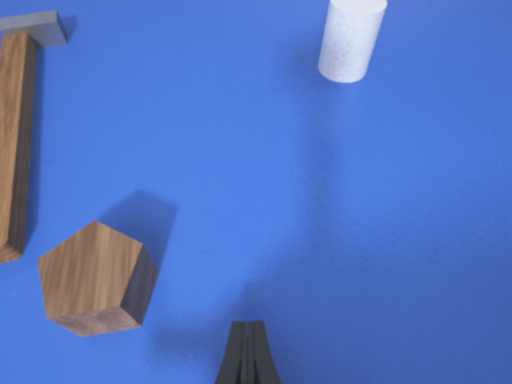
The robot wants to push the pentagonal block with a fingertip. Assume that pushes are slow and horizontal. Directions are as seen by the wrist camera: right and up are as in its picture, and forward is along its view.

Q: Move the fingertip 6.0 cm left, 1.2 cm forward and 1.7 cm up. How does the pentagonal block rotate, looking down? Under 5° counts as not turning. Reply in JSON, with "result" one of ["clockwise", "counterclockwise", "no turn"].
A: {"result": "no turn"}
